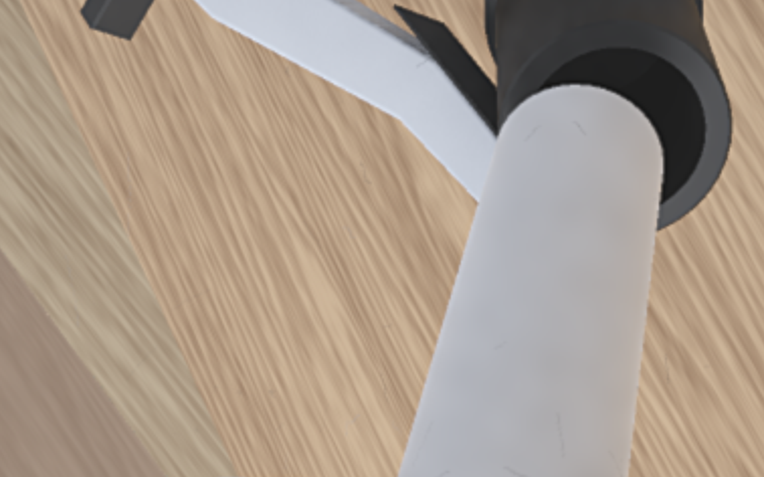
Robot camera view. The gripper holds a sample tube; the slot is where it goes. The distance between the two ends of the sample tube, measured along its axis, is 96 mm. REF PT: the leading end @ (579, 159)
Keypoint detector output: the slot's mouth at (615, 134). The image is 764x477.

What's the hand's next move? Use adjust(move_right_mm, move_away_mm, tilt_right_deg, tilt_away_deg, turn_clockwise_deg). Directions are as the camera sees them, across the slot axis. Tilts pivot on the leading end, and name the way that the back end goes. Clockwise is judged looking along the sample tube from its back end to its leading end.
adjust(4.5, 1.0, 9, -3, 0)
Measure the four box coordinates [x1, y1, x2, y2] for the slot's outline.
[524, 47, 706, 217]
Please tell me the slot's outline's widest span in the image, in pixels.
183 px
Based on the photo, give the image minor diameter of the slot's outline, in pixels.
169 px
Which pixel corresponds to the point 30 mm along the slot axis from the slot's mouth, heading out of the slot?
(635, 244)
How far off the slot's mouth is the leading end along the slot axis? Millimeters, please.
8.0 mm
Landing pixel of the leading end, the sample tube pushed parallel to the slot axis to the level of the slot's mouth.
(575, 133)
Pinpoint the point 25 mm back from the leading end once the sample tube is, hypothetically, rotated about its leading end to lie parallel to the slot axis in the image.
(591, 255)
